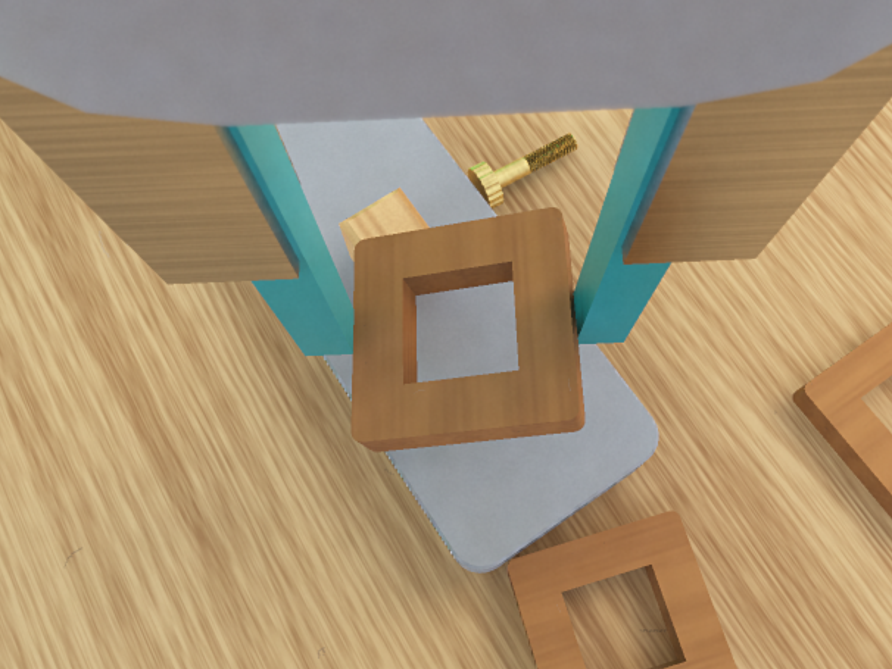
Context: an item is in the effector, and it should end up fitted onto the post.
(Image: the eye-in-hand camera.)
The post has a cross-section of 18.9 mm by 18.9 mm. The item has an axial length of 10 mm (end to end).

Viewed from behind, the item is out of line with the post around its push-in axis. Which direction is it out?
Clockwise

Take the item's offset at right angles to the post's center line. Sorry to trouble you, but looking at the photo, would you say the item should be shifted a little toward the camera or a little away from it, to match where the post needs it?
away

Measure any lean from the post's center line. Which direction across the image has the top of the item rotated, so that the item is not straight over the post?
Left

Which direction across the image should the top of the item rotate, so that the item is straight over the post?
Right

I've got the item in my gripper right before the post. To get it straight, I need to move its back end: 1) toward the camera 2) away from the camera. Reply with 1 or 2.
1

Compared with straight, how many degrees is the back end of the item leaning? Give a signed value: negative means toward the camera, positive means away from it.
+5°

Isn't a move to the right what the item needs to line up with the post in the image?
No
